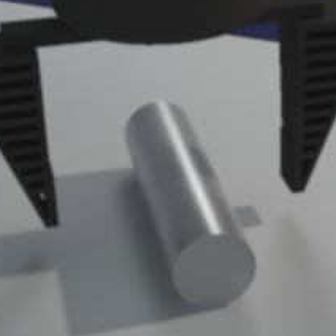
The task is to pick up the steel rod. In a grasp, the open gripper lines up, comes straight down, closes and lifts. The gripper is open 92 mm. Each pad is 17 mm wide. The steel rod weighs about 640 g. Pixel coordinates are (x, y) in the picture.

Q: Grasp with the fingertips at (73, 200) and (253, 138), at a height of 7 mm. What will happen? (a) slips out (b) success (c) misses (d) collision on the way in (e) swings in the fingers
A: e
